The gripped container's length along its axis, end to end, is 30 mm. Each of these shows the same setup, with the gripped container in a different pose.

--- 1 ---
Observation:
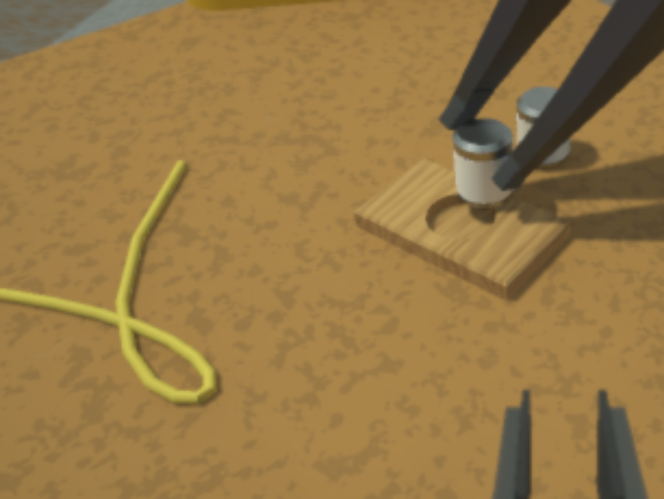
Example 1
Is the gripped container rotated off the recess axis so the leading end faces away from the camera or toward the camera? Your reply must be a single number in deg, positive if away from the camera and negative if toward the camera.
-1

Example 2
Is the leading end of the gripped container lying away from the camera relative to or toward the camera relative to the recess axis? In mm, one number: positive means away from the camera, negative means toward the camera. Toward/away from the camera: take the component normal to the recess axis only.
10.8

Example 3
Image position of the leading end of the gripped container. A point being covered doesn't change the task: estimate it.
x=485, y=194

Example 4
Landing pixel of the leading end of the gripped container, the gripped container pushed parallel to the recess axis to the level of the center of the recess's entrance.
x=485, y=195

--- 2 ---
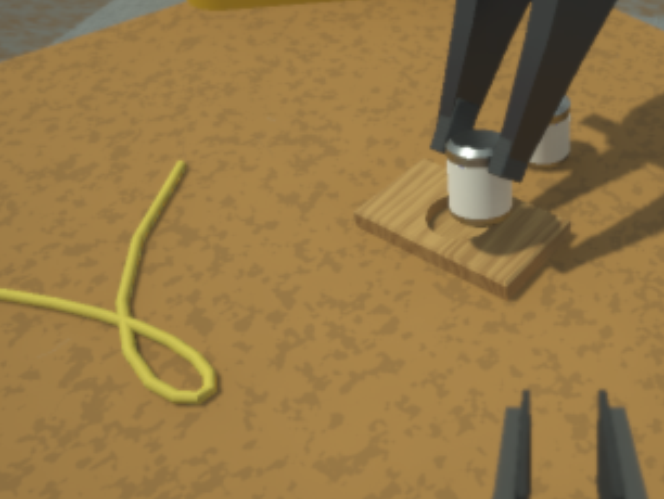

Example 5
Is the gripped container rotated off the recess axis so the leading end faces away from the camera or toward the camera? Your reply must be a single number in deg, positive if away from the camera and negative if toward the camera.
-13

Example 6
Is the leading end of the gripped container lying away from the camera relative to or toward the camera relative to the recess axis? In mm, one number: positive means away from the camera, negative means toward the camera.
-13.6

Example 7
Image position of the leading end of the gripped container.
x=481, y=215

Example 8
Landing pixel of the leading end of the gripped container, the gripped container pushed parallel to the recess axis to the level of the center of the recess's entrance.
x=483, y=236

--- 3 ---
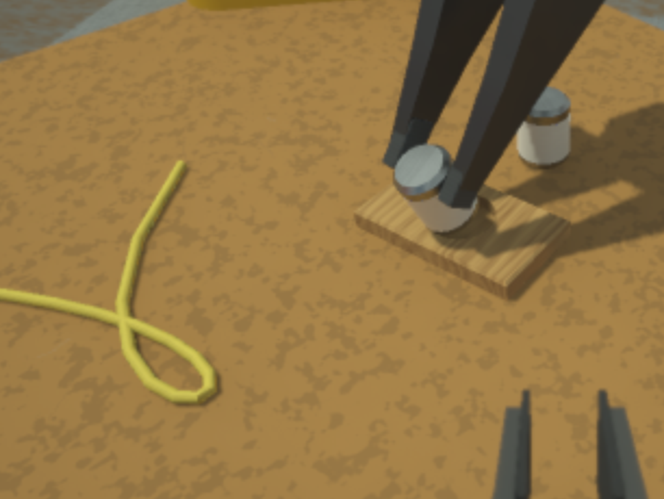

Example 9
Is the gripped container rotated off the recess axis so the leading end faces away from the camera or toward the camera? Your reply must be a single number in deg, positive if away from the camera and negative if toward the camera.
10

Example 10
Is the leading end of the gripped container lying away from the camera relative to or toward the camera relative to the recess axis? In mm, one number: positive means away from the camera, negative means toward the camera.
-2.4

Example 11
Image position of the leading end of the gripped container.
x=453, y=213

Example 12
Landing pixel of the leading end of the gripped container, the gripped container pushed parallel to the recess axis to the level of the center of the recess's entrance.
x=454, y=220

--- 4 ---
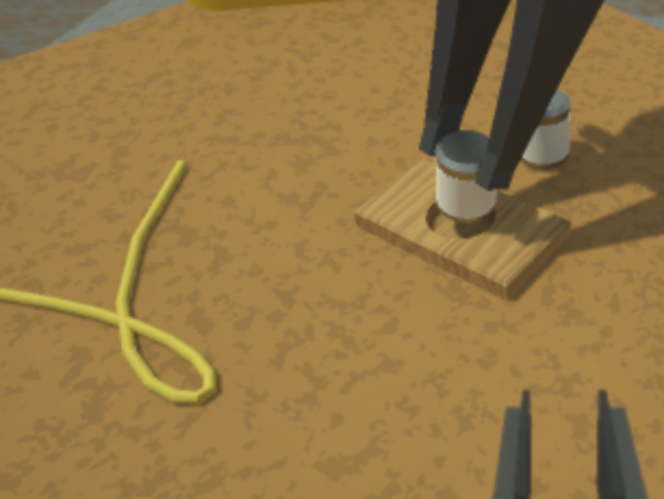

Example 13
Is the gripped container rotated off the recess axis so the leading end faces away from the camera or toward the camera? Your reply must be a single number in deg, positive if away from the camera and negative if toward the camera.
6

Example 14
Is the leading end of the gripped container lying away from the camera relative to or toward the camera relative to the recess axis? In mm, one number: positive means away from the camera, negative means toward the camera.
1.5

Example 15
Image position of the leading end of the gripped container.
x=466, y=205

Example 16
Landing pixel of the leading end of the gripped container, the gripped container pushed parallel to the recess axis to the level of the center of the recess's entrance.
x=466, y=212
